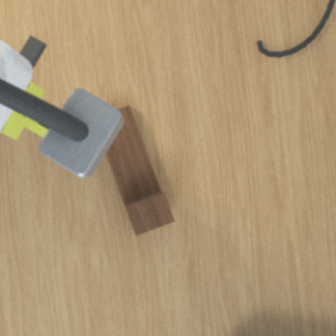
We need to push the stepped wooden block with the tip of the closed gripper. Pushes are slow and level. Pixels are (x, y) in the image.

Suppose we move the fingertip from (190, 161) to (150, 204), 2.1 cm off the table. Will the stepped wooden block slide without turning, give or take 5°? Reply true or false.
false
